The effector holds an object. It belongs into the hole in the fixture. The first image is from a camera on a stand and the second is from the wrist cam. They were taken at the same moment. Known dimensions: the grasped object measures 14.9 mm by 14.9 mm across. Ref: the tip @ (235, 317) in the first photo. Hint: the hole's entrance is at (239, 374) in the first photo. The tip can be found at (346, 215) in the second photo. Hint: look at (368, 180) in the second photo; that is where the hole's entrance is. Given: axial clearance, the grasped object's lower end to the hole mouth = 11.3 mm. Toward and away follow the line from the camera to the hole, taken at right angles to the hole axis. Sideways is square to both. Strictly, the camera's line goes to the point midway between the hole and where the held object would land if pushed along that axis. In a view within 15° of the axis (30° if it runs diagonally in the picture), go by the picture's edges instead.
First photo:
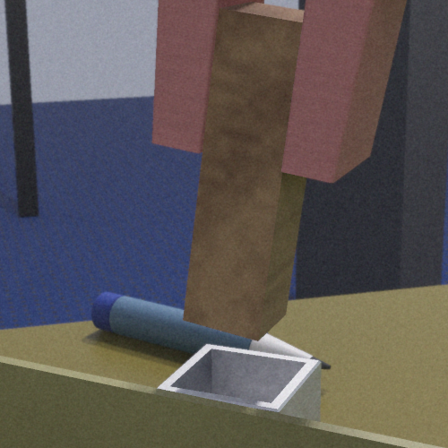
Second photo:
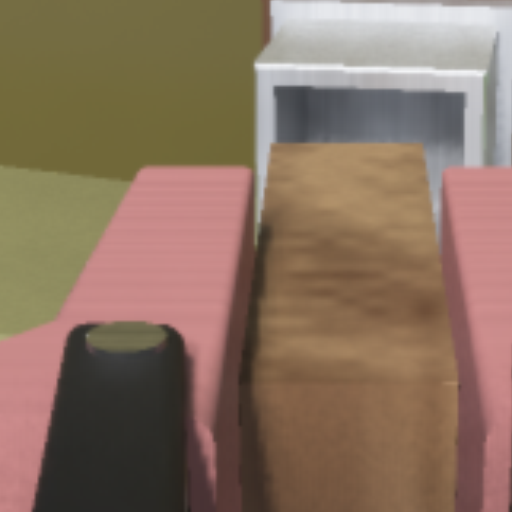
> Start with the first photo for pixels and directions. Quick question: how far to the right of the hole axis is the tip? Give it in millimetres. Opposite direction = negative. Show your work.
Tip at (235, 317), hole at (239, 374)
Gap along the axis ≈ 11.3 mm
Pushed straight in, it lands at (235, 373)
Its miss has a component of 4.0 px left
Scale that way ≈ 5.3 px/mm
Offset = 4.0 / 5.3 = 0.8 mm
Answer: -0.8

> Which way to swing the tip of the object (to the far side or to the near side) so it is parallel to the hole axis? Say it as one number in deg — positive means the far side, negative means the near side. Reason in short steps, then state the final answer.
If it were straight, the object would be seen about 70° from end-on
It's seen about 67° from end-on
Its rear end leans 70 - 67 = 3° to the near side, so its tip points to the far side
Answer: -3

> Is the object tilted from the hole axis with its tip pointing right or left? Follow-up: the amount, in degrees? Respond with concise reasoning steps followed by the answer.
Tip at (235, 317)
50 mm back along its center line: (271, 49)
If it were straight, that would be at (233, 46)
The difference has a component of 37.7 px right
At about 5.82 px/mm, that's 37.7 / 5.82 = 6.5 mm
Its rear end leans asin(6.5 / 50) = 7° that way, so its tip points left
Answer: 7° left

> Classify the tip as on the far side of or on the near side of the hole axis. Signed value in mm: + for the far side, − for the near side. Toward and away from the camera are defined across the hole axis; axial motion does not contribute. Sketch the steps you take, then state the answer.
The first photo: tip at (235, 317), hole at (239, 374)
The second photo: tip at (346, 215), hole at (368, 180)
Let g be the gap along the axis, d the offset away from the first photo's camera, and s the offset to the right in the first photo
s ≈ -0.8 mm
In the first photo it looks 10.5 mm out along the axis: 0.92 g + 0.4 d = 10.5
In the second photo it looks 4.0 mm out along the axis: 0.33 g - 0.7 d - 0.63 s = 4.0
Solving: g = 11.3 mm, d = 0.3 mm
Answer: 0.3

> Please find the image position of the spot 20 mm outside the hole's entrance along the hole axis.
(239, 273)

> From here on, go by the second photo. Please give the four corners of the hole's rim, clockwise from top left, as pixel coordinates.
(274, 85), (465, 92), (461, 273), (276, 264)

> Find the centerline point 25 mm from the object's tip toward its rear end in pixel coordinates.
(347, 309)

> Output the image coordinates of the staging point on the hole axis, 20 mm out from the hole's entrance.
(342, 245)

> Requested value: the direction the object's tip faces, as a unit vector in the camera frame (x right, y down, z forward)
[0.00, -0.32, 0.95]

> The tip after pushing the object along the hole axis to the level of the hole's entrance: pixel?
(361, 180)
